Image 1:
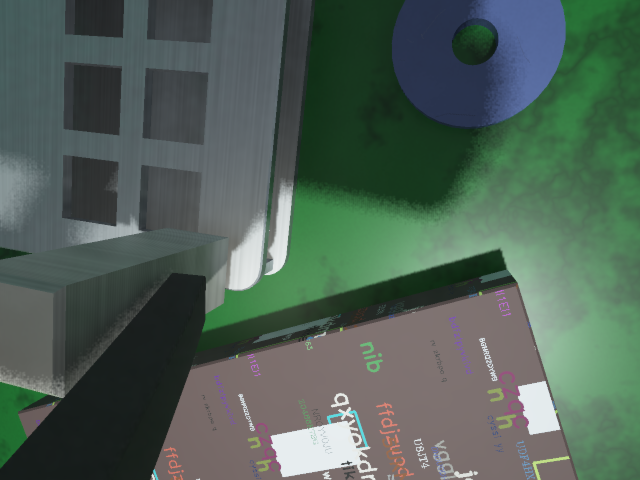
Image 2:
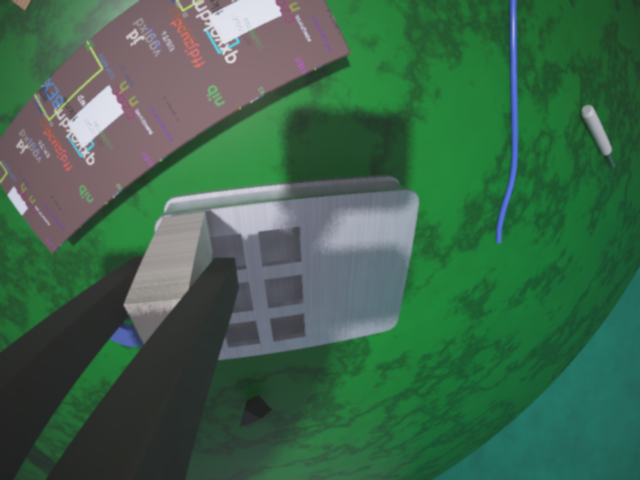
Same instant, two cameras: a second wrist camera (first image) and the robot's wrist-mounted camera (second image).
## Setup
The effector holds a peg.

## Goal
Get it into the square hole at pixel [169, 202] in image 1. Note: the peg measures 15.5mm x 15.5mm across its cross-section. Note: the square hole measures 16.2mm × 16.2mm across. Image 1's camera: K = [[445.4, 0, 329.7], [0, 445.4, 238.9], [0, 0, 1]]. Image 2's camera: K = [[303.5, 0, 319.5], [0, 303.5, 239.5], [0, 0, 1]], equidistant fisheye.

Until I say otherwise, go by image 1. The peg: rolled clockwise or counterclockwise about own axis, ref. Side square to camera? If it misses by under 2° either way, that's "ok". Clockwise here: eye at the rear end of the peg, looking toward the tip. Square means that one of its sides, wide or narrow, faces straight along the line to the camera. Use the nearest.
Clockwise
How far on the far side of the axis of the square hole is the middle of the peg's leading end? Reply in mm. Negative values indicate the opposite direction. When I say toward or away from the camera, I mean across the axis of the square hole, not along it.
-5.8
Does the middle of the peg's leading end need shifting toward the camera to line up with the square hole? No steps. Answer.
No
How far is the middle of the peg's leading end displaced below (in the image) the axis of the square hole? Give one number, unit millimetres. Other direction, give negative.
15.9
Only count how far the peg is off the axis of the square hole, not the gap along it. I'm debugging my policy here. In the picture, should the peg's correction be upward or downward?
Upward
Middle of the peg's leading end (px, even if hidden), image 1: (197, 264)
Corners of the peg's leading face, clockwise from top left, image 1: (173, 231), (226, 240), (222, 297), (170, 287)
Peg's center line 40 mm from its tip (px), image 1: (58, 316)
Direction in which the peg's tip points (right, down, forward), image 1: [0.23, -0.14, 0.96]
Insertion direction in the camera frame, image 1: [0.23, -0.14, 0.96]
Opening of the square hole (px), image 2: (223, 254)
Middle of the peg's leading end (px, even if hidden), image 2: (188, 232)
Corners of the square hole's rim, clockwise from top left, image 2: (199, 238), (241, 233), (246, 269), (207, 274)
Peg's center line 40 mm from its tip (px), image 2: (168, 307)
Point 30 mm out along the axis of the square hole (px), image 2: (221, 305)
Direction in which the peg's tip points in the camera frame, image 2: [-0.24, -0.48, 0.84]
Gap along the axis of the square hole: 3.9 mm
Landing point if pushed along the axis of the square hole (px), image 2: (189, 228)
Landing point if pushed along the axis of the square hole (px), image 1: (206, 261)
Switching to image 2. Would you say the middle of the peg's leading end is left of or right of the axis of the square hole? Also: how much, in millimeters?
Left, 14.5 mm
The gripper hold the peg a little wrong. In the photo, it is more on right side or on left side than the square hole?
Left side
